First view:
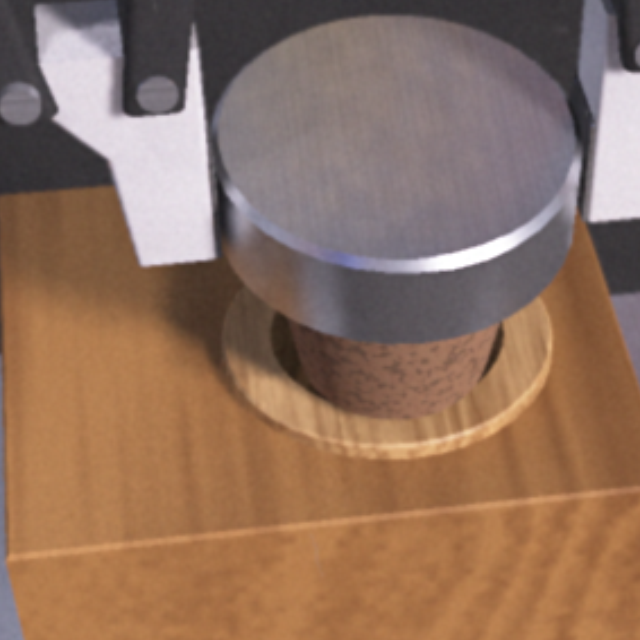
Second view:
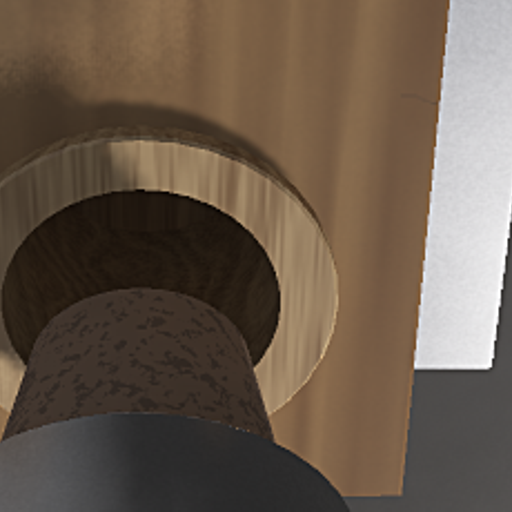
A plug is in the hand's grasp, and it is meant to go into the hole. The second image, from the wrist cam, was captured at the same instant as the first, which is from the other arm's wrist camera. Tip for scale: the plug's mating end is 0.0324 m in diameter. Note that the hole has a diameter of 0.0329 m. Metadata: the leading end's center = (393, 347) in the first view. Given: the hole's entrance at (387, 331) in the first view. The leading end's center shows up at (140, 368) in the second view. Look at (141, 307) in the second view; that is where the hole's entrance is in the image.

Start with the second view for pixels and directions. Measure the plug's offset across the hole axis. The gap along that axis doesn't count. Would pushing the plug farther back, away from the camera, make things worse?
Yes
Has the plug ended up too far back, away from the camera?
Yes
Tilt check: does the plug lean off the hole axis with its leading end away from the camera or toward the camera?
Toward
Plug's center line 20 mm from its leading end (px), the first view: (395, 243)
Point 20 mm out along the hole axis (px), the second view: (136, 432)
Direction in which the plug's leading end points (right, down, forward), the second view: [-0.03, -0.52, 0.85]
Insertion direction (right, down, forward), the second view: [-0.02, -0.42, 0.91]
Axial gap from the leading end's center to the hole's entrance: 2.8 mm
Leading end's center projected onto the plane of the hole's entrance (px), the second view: (141, 352)
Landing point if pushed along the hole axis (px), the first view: (393, 363)
